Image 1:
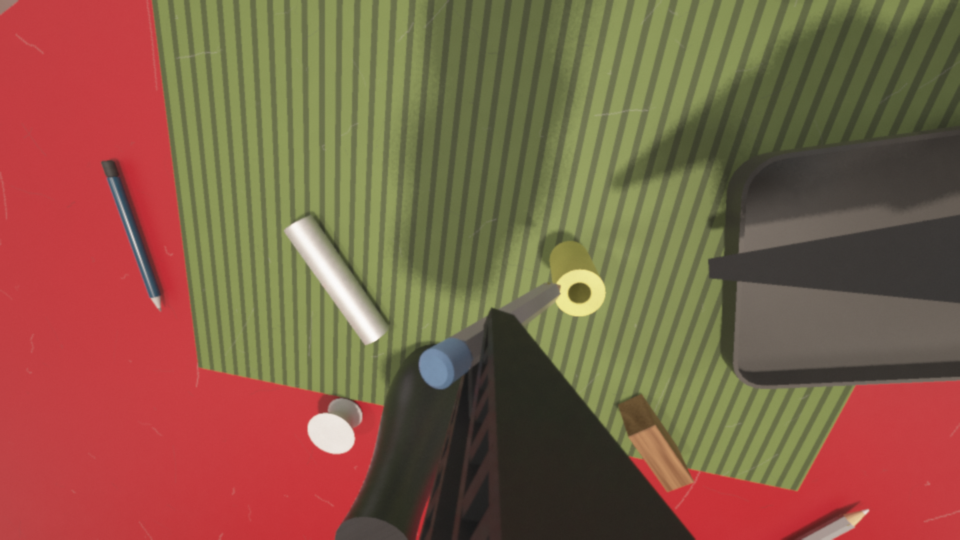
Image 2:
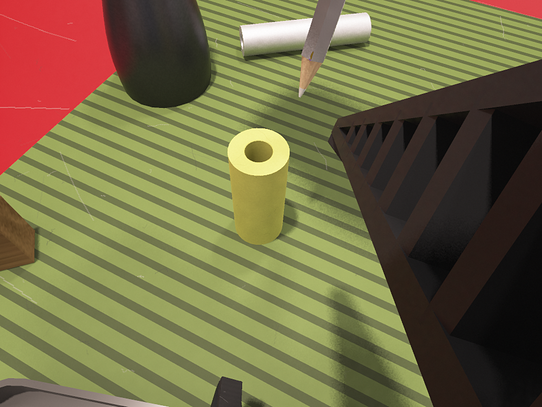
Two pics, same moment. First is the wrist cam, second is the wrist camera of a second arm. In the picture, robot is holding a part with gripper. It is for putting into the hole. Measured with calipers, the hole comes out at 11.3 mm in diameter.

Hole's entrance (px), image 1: (579, 293)
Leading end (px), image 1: (560, 285)
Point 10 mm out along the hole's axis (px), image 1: (581, 301)
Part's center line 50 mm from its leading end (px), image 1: (517, 314)
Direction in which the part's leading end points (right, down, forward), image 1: [0.46, -0.15, 0.88]
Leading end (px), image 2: (299, 96)
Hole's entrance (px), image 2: (258, 150)
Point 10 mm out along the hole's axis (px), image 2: (258, 133)
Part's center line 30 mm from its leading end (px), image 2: (328, 9)
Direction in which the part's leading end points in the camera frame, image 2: [-0.26, 0.74, 0.62]
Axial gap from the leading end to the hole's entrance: 21.7 mm
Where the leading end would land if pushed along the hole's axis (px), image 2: (295, 137)
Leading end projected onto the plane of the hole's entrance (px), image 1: (557, 270)
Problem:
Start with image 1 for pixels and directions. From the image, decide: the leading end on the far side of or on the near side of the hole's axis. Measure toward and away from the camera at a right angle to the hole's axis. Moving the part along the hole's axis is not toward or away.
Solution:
Near side
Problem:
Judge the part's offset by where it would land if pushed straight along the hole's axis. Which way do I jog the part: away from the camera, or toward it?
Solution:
away
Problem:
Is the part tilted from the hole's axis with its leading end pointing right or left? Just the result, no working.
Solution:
Right
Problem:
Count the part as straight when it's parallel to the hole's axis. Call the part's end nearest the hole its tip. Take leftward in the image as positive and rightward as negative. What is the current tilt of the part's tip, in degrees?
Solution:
-16°
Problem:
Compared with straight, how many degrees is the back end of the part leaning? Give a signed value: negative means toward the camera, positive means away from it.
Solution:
-14°
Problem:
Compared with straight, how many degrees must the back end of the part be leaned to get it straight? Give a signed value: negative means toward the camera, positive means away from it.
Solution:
+14°
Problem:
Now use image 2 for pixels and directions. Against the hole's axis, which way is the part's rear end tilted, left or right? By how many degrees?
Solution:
Right, 13 degrees
